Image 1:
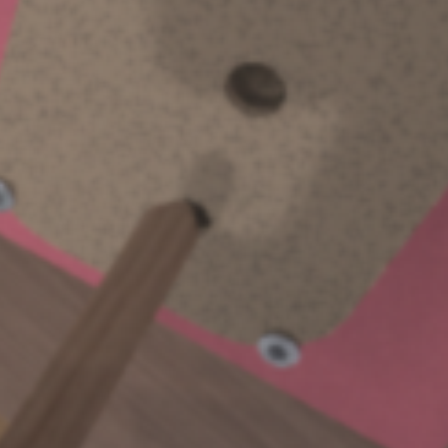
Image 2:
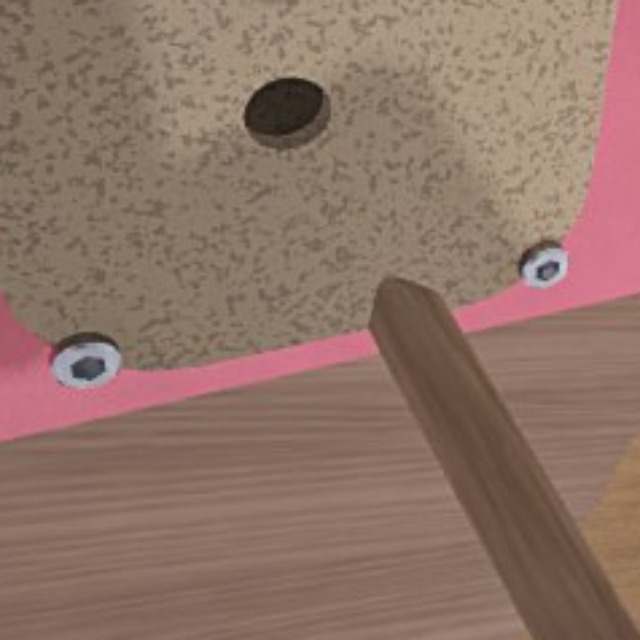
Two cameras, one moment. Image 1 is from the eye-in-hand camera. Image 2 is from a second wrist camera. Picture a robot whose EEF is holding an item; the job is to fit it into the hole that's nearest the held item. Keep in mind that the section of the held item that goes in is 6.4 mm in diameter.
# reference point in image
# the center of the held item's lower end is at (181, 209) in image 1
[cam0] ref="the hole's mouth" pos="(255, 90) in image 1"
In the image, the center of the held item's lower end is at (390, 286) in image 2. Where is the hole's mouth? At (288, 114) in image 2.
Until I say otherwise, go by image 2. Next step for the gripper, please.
It's lined up and straight, so push it straight in.
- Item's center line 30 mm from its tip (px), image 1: (68, 398)
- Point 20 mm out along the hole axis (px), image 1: (204, 175)
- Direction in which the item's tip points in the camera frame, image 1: [0.44, -0.58, 0.69]
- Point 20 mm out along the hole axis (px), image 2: (362, 245)
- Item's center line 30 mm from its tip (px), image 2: (543, 560)
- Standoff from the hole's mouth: 26.3 mm
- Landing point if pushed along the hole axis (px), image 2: (290, 108)
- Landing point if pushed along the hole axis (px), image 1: (251, 93)
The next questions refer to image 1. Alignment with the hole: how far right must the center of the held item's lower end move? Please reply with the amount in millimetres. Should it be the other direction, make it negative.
0.2
